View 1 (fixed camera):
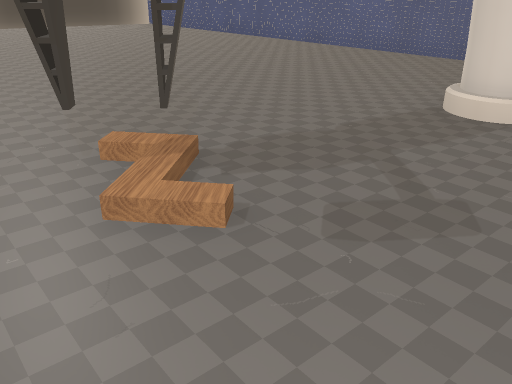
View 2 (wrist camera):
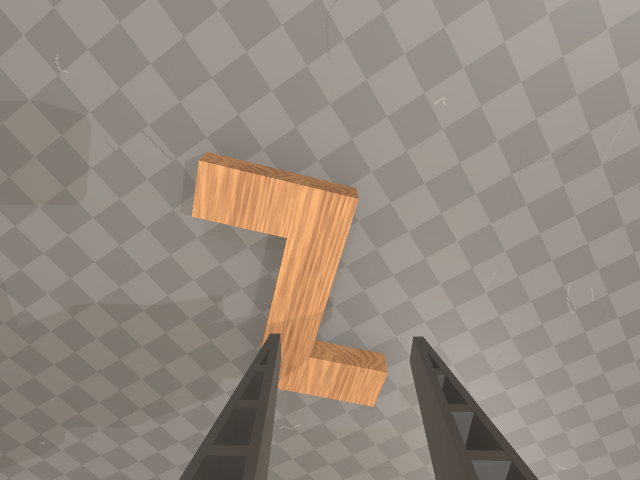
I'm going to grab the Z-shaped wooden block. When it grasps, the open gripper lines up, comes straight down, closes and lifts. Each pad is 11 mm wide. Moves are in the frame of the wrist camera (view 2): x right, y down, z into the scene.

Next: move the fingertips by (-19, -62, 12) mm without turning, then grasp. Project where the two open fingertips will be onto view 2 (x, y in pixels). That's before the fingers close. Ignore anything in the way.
(232, 176) and (353, 179)

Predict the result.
A finger hits the Z-shaped wooden block on the way in.
